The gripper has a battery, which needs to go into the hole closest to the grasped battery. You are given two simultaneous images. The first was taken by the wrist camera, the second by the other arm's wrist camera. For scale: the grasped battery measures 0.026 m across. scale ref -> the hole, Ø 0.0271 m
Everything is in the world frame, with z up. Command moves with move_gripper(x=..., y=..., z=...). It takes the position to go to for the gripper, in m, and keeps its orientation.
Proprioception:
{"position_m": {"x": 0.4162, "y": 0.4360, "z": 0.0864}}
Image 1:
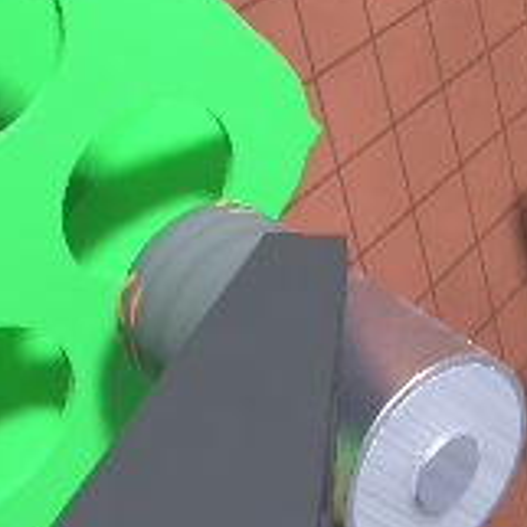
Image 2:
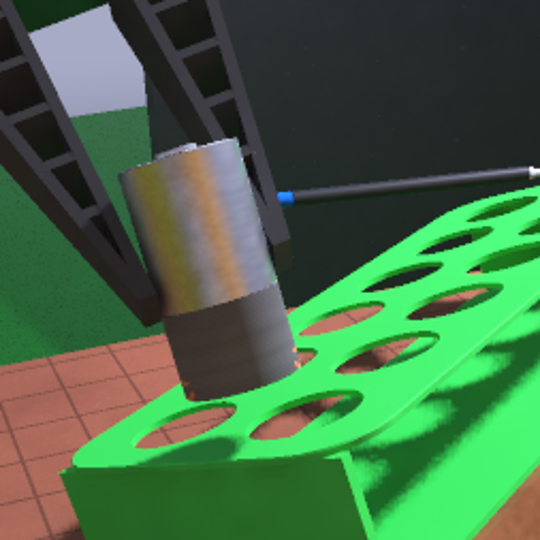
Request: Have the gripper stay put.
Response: move_gripper(x=0.4162, y=0.4360, z=0.0864)
